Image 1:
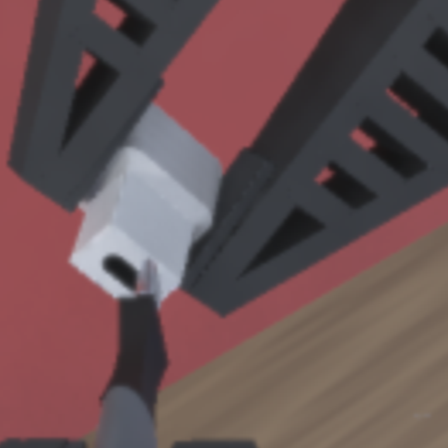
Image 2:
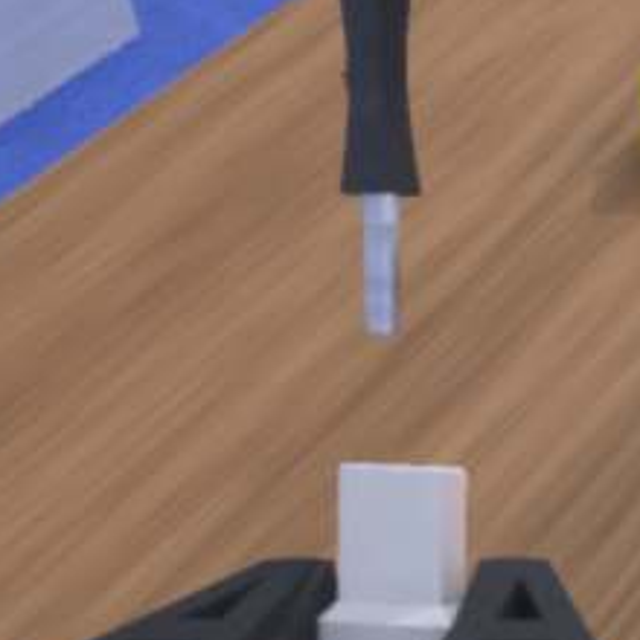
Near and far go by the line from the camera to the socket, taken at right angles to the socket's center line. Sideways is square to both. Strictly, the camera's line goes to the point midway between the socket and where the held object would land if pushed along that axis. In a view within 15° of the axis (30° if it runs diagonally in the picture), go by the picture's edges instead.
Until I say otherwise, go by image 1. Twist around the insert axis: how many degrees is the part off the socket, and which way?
39°, clockwise
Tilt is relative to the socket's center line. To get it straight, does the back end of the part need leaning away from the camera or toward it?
Away from the camera
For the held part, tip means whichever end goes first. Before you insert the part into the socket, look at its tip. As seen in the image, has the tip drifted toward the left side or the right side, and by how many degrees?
The left side, 3 degrees
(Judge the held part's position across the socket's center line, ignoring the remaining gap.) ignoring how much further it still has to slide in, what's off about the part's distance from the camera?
it's too close
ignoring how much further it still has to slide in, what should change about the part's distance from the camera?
make it farther
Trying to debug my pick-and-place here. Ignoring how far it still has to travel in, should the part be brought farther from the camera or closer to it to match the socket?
Farther
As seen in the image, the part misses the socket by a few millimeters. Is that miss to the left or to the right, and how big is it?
To the right, 2.2 mm
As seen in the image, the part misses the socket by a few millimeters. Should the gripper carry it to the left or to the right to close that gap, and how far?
To the left, 2.2 mm
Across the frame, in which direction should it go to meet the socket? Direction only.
left
